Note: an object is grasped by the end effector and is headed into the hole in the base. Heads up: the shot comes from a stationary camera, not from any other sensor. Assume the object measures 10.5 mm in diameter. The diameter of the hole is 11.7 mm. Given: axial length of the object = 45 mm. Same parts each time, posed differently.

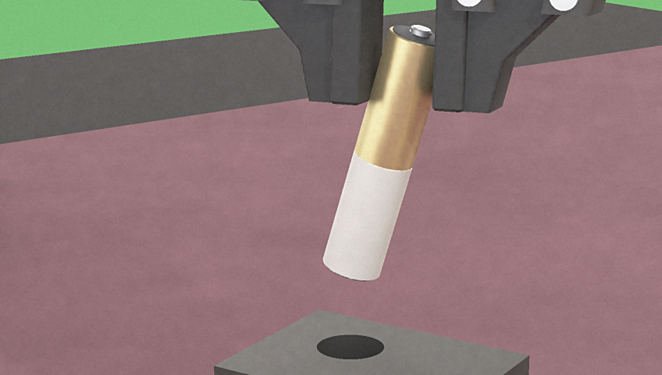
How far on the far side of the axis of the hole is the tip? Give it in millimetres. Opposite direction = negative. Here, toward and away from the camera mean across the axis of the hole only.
10.2

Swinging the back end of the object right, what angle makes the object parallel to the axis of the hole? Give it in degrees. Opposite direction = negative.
-15
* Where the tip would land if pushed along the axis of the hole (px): (350, 325)
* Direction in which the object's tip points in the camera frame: [-0.26, 0.90, 0.34]
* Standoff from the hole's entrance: 10.8 mm

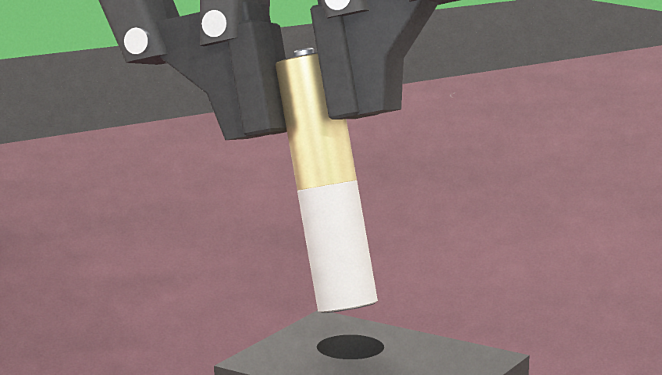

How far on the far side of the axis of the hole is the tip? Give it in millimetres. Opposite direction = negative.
2.0

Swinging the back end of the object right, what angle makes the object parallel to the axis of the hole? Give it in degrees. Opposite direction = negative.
10
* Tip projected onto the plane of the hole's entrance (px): (348, 342)
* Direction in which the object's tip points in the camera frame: [0.17, 0.99, -0.01]
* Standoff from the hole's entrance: 6.4 mm

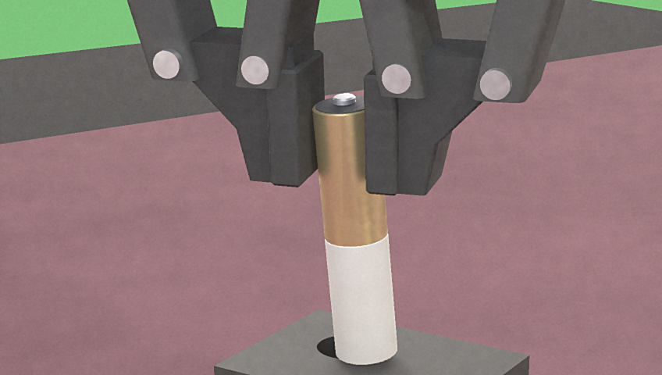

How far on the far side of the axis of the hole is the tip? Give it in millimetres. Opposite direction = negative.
-4.4

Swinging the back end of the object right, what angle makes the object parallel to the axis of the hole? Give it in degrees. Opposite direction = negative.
5
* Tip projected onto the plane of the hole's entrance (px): (366, 356)
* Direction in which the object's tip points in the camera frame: [0.09, 0.94, 0.33]
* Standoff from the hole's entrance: 0.7 mm

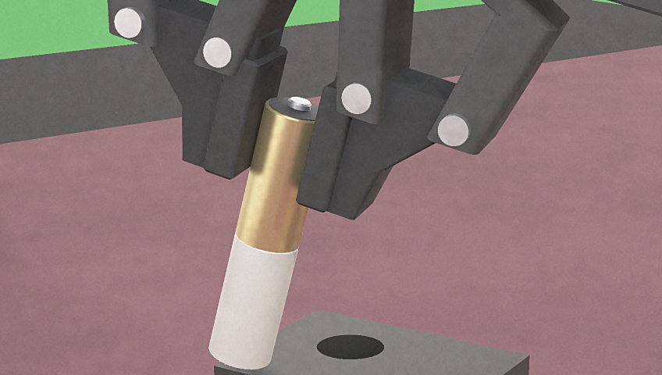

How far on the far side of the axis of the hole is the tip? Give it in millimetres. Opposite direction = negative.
-9.6

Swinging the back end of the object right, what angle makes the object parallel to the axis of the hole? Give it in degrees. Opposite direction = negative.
-13
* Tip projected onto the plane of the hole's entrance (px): (239, 369)
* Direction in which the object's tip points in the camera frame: [-0.23, 0.91, 0.34]
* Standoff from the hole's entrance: 2.5 mm

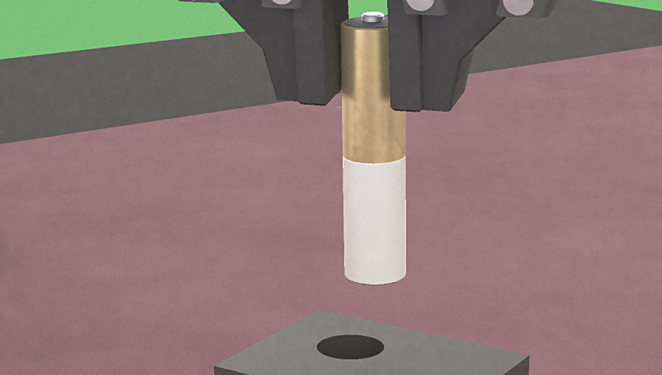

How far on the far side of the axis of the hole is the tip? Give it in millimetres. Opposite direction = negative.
1.3

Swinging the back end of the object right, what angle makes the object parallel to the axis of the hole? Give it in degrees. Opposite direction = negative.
1
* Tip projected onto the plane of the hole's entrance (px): (374, 344)
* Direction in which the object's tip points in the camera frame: [0.02, 0.95, 0.30]
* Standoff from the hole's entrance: 12.6 mm

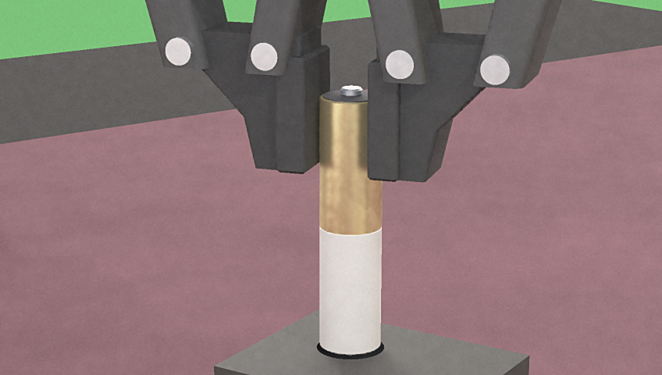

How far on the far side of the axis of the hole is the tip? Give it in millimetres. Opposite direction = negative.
0.4

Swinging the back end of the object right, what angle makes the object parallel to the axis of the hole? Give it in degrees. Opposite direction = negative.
0
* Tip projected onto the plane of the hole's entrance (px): (350, 346)
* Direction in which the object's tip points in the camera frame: [0.00, 0.96, 0.26]
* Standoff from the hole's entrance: 0.2 mm

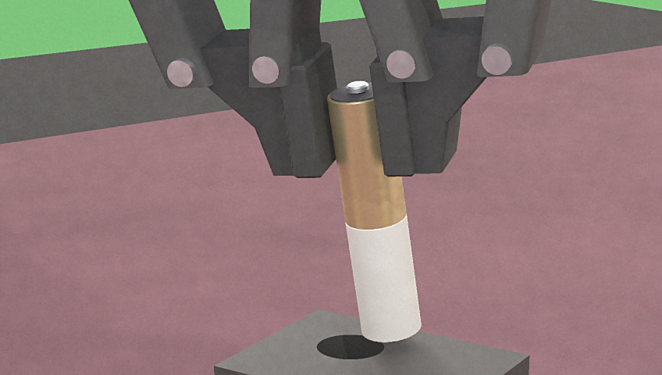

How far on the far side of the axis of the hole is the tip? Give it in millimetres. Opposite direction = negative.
4.1

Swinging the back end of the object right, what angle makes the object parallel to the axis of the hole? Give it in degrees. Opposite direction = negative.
8
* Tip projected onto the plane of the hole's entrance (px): (391, 338)
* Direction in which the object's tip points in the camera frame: [0.14, 0.92, 0.36]
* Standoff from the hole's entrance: 1.6 mm

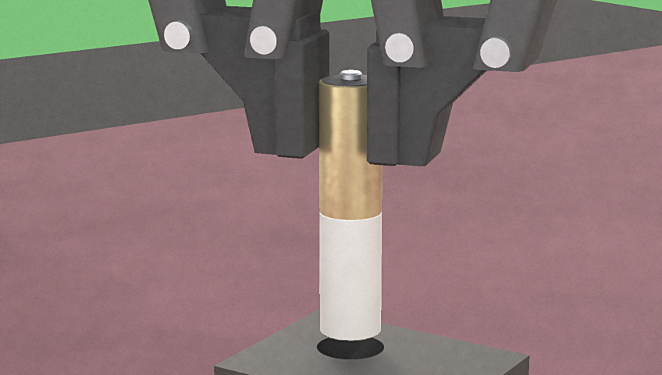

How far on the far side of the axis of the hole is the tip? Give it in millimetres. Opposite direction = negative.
0.0

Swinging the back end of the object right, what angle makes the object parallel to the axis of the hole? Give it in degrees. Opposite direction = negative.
0
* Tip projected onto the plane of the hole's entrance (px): (350, 346)
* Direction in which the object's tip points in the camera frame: [0.00, 0.96, 0.26]
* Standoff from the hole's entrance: 2.9 mm
